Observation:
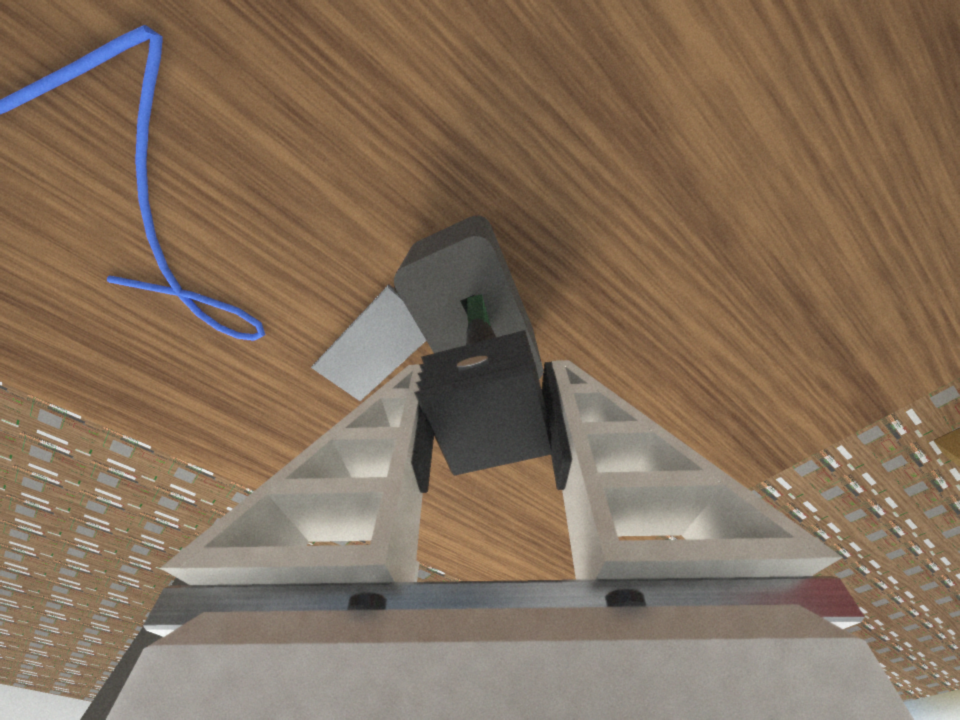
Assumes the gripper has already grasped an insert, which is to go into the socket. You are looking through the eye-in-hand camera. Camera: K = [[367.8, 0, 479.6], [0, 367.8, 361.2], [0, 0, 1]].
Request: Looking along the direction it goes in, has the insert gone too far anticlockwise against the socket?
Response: No
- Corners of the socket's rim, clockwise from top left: (459, 300), (474, 294), (490, 328), (476, 333)
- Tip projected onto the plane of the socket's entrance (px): (479, 312)
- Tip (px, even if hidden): (479, 312)

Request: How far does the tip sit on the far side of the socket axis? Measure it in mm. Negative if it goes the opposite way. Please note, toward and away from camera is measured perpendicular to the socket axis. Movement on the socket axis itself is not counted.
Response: -1

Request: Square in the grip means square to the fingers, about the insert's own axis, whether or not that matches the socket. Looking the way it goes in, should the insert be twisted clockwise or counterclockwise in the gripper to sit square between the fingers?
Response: It should be twisted clockwise in the gripper.

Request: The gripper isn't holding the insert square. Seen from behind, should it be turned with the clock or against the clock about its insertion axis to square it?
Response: It should be turned with the clock.
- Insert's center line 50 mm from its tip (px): (487, 397)

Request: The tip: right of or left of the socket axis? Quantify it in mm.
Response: Right, 2 mm
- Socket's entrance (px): (475, 314)

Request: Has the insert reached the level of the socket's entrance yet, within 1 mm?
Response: Yes
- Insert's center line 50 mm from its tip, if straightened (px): (478, 399)

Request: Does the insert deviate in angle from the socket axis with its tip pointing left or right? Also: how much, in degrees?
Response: Left, 2 degrees
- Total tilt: 2 degrees
